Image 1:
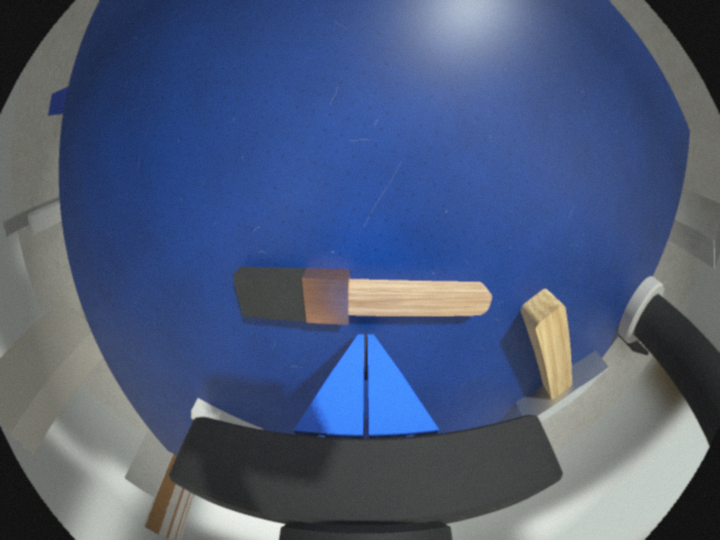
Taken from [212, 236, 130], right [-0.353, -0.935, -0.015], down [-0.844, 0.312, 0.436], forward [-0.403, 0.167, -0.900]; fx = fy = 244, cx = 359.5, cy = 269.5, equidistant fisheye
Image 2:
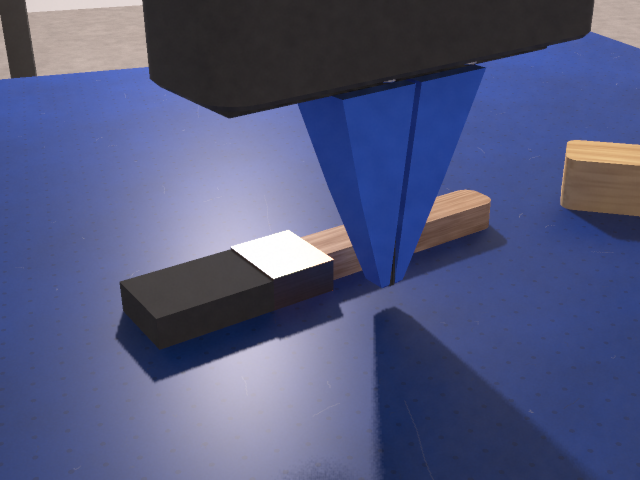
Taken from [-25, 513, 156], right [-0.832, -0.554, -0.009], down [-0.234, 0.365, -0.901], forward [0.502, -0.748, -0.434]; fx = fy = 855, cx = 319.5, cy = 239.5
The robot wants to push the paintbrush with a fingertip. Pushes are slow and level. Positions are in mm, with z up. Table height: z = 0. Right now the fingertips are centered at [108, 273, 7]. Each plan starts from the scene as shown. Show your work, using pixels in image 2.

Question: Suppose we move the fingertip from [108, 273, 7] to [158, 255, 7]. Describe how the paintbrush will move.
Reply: Center of mass: [311, 259]
Path: [384, 281] to [300, 232]
Looking along the push, its line passes 9 mm right of the center of mass.
Pushing on the right turns it counterclockwise.
Answer: It slides, and turns counterclockwise by about 25° (seen from above).

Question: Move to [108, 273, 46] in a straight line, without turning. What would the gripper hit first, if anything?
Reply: Path of the gripper's tip: [384, 281] to [386, 182]
Height above the table: 7 mm to 46 mm
Nothing is in the way.
Answer: Nothing

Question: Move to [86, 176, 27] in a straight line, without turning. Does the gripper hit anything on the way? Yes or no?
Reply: Path of the gripper's tip: [384, 281] to [542, 162]
Height above the table: 7 mm to 27 mm
Nothing is in the way.
Answer: No

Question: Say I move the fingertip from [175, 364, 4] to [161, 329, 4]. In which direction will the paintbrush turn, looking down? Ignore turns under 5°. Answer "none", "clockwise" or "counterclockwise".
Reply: Center of mass: [311, 259]
Path: [64, 350] to [171, 315]
Looking along the push, its line passes 4 mm right of the center of mass.
That leaves almost no lever to turn it.
Answer: none

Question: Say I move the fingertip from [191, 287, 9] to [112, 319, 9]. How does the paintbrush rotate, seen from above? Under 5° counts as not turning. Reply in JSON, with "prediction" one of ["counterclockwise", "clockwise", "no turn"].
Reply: Center of mass: [311, 259]
Path: [187, 238] to [303, 330]
Looking along the push, its line passes 33 mm right of the center of mass.
Pushing on the right turns it counterclockwise.
Answer: {"prediction": "counterclockwise"}
